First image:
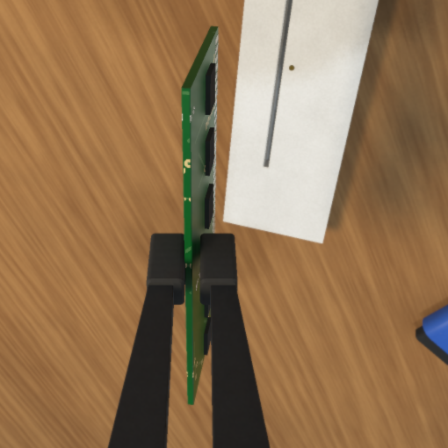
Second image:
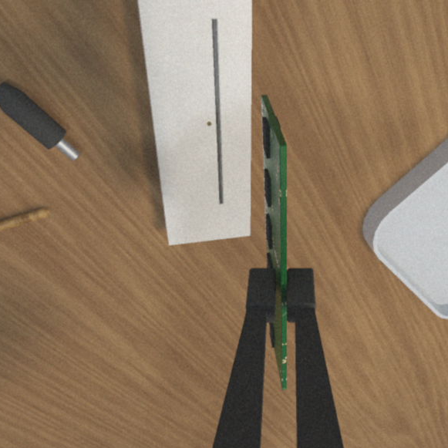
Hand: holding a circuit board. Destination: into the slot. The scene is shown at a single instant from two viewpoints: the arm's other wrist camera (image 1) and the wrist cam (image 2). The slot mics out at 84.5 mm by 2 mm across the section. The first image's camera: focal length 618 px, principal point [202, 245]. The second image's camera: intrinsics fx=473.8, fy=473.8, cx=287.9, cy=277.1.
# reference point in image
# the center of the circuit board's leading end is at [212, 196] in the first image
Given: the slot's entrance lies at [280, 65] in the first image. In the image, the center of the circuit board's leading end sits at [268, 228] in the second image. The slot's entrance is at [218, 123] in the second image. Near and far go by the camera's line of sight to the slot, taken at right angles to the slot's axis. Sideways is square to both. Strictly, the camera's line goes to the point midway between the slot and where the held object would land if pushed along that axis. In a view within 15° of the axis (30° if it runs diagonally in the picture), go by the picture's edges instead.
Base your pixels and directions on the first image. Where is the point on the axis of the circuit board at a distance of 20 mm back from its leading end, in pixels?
[198, 245]
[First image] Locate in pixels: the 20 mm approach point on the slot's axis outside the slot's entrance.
[268, 88]
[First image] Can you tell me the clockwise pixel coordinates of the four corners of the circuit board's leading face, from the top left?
[210, 35], [218, 35], [213, 313], [207, 312]
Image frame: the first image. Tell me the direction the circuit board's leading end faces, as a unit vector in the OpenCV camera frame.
[0.17, -0.61, 0.78]
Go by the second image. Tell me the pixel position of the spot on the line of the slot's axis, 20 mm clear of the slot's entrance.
[226, 141]
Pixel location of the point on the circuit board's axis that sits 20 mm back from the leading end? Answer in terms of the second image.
[277, 267]
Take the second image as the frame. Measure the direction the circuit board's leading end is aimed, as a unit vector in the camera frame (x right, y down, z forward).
[-0.17, -0.63, 0.75]
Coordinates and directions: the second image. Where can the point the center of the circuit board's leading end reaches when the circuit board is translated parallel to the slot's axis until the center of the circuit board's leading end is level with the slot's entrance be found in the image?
[218, 123]
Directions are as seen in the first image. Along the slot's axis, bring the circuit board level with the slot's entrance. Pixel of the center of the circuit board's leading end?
[280, 65]
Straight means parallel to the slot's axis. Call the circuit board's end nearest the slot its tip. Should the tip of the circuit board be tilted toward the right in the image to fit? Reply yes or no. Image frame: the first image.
yes
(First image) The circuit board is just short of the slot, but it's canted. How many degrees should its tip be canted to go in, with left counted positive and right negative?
-6°
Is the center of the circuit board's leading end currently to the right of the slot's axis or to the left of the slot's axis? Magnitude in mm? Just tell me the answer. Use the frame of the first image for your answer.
0.1 mm left
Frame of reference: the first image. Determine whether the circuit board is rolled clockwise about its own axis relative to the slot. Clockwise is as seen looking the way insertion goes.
no
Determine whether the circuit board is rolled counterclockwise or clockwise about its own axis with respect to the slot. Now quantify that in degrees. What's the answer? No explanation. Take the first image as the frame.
3° counterclockwise
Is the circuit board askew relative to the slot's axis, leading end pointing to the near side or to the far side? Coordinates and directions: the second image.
far side
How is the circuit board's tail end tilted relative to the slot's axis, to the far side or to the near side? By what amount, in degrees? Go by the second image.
2° to the near side
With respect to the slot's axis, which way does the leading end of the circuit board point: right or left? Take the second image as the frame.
right
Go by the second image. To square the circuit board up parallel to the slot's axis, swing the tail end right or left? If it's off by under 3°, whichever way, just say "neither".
right
